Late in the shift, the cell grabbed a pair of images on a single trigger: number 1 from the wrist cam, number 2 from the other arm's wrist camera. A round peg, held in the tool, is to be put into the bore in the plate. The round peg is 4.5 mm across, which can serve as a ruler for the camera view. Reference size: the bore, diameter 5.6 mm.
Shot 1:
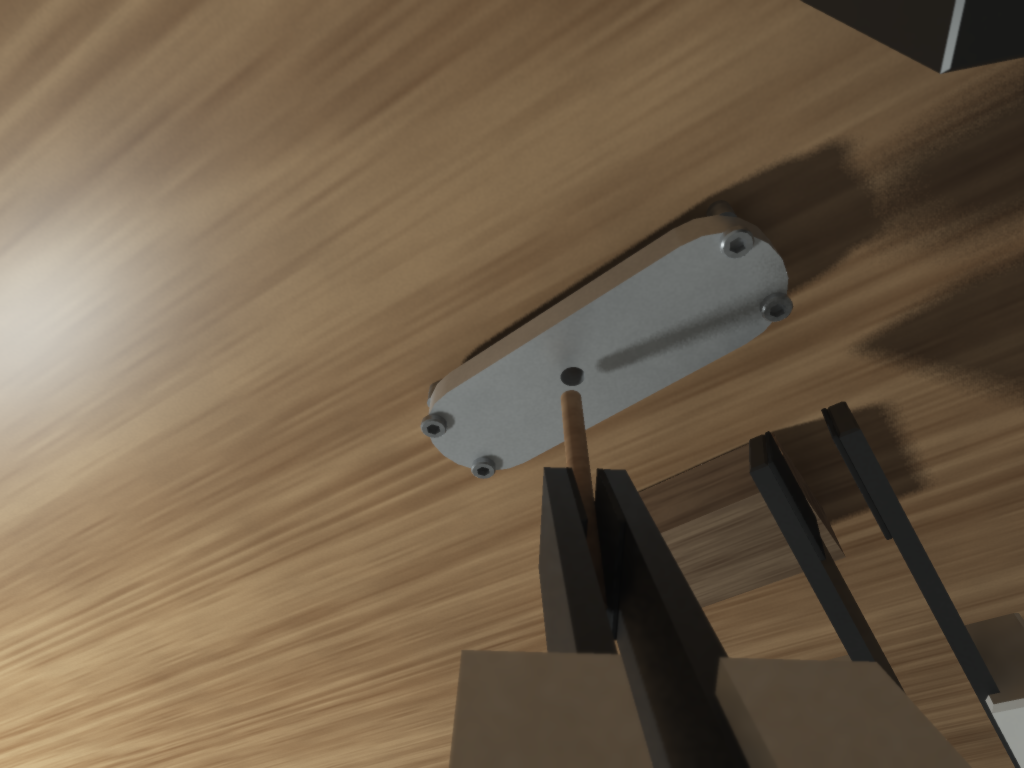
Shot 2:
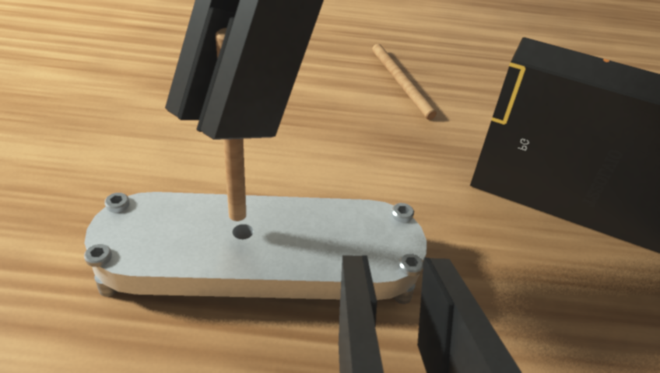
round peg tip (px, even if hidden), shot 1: (570, 396)
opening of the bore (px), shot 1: (572, 376)
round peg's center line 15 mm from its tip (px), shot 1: (575, 444)
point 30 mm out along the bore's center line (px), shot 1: (584, 475)
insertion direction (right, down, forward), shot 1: [0.00, -0.64, 0.77]
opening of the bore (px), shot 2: (242, 231)
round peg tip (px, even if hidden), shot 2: (237, 216)
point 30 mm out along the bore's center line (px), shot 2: (238, 144)
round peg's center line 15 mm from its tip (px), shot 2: (235, 173)
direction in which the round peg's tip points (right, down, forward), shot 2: [-0.07, 0.73, 0.68]
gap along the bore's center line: 6 mm
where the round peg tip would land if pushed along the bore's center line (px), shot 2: (238, 231)
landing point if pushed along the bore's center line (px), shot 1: (568, 379)
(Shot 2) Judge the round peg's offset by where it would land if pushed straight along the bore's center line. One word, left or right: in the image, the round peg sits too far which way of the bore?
left
